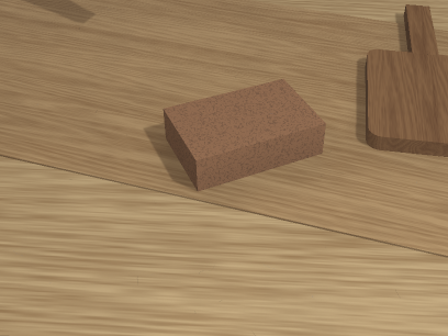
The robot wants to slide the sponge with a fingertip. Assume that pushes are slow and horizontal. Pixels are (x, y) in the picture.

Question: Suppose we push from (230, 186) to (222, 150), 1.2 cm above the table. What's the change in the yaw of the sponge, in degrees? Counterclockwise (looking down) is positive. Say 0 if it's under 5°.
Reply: -20
